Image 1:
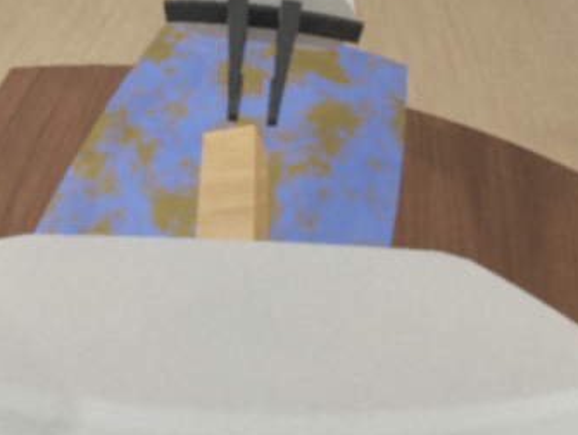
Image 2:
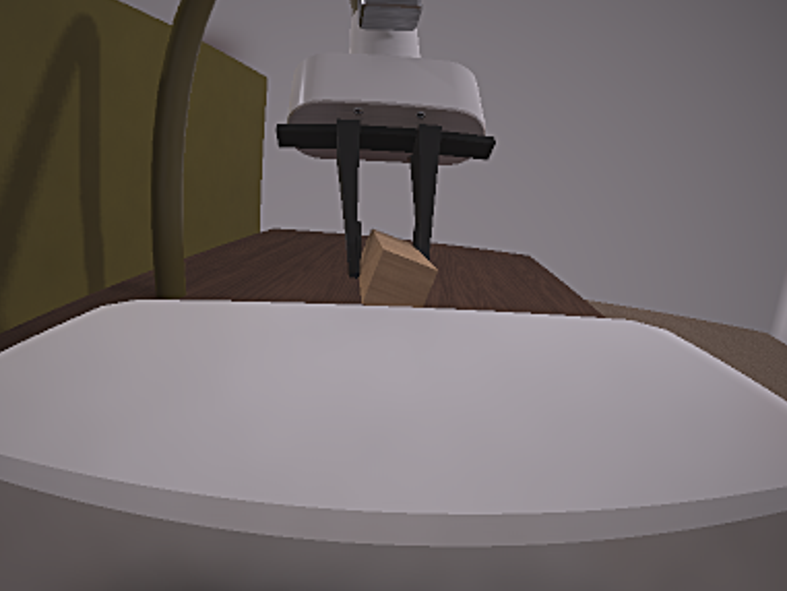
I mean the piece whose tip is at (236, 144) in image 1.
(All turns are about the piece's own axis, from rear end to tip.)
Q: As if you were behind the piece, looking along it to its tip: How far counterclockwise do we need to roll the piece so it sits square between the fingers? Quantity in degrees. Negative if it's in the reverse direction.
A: -18

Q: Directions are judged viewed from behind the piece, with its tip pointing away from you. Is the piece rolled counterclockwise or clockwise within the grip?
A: counterclockwise

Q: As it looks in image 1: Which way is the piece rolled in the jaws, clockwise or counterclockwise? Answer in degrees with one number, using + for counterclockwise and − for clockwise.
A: 18
